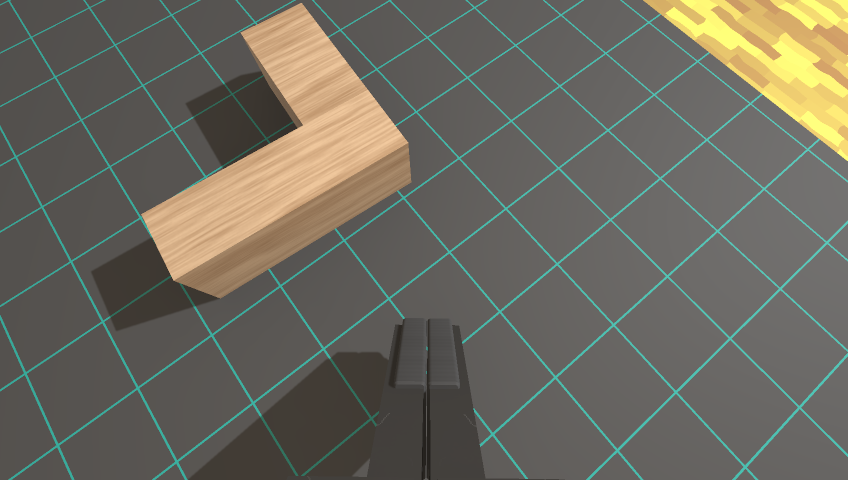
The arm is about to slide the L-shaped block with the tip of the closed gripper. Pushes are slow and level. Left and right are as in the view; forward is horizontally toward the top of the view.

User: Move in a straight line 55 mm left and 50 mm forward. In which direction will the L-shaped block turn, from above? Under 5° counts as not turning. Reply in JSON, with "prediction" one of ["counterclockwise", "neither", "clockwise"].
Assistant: {"prediction": "clockwise"}

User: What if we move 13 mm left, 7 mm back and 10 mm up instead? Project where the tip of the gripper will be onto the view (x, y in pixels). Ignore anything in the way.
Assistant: (380, 381)
